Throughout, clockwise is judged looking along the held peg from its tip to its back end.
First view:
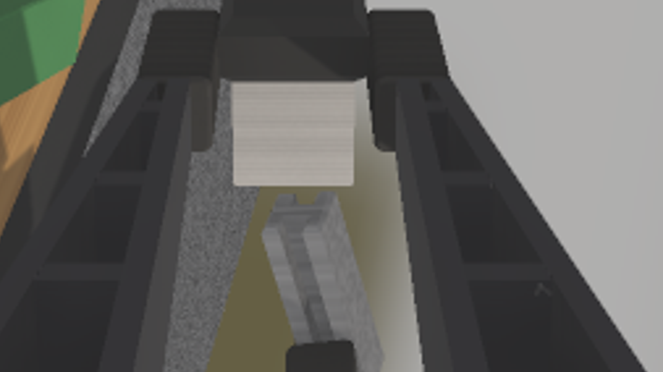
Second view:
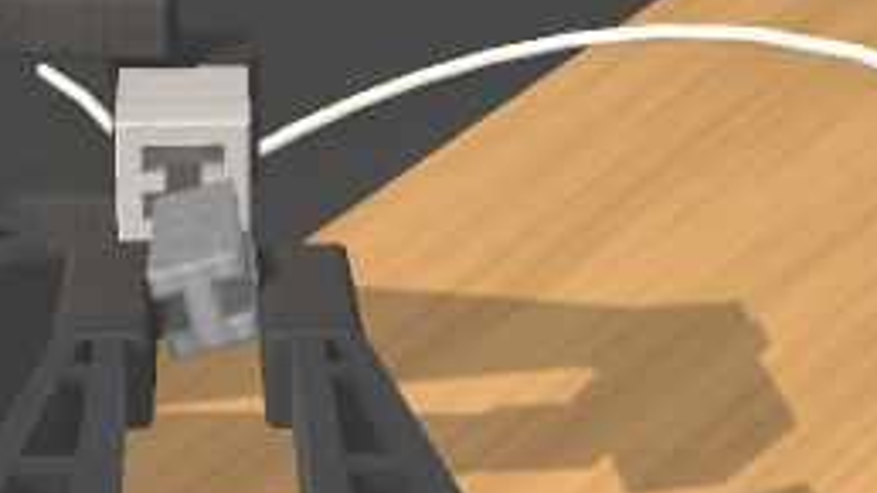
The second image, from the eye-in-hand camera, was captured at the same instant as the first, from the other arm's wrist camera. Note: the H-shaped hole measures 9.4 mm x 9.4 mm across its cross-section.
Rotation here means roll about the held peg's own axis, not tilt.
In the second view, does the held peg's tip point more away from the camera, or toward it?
away
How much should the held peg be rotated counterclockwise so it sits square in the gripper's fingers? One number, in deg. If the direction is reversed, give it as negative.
+16
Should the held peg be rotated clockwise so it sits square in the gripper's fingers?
no
